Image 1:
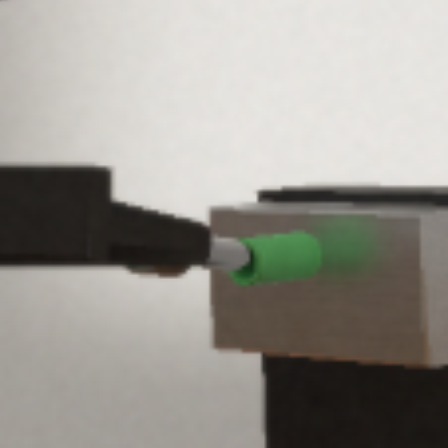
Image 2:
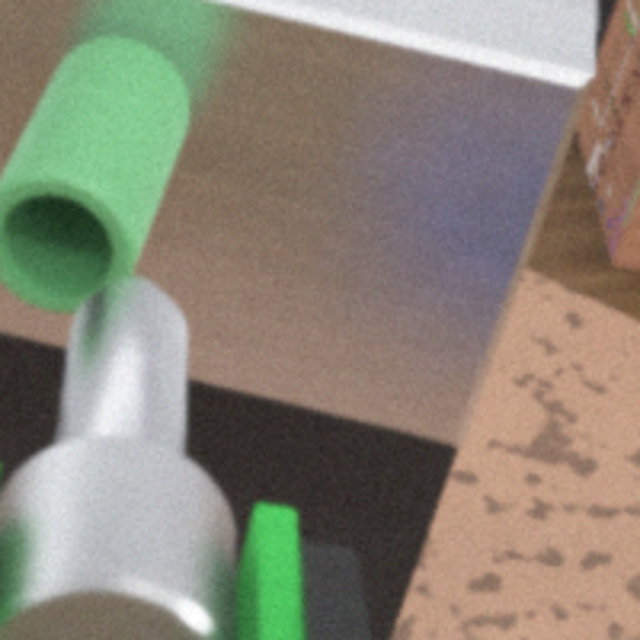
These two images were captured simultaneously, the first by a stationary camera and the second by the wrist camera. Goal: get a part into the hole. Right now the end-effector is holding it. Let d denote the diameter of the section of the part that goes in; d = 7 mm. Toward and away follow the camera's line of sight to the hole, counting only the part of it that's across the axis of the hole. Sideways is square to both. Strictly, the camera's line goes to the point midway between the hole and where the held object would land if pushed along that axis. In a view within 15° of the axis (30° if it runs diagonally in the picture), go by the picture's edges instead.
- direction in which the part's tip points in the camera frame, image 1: [0.67, 0.11, 0.74]
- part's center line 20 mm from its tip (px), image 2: [118, 472]
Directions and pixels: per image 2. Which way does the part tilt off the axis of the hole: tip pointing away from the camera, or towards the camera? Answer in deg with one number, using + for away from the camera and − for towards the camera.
+10
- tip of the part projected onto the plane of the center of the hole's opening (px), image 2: [156, 241]
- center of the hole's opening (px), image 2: [56, 247]
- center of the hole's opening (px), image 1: [242, 262]
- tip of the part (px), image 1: [241, 256]
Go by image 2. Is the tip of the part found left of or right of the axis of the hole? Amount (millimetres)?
5.9 mm right
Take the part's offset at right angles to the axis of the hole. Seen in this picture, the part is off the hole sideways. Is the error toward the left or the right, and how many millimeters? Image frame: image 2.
Toward the right, 5.9 mm
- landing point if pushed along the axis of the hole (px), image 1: [265, 253]
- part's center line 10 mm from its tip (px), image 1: [216, 253]
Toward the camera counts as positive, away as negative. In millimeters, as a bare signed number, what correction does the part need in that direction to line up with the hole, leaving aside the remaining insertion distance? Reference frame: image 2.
-3.5
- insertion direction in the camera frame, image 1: [0.77, -0.04, 0.64]
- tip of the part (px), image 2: [131, 307]
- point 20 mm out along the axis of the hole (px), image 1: [181, 270]
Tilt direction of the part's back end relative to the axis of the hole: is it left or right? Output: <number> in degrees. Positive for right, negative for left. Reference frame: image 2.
+6
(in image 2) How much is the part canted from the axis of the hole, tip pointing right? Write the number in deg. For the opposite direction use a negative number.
-6
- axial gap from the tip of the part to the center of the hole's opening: 8.0 mm
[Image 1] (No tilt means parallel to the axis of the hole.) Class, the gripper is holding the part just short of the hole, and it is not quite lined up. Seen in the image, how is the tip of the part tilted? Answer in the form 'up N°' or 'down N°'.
down 7°
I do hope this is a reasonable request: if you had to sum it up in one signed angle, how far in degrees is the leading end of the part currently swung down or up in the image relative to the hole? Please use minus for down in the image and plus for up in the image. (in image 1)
-7°
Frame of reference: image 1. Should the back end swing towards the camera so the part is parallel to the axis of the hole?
no
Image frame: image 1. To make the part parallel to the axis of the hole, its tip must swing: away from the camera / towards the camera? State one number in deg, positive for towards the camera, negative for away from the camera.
+9
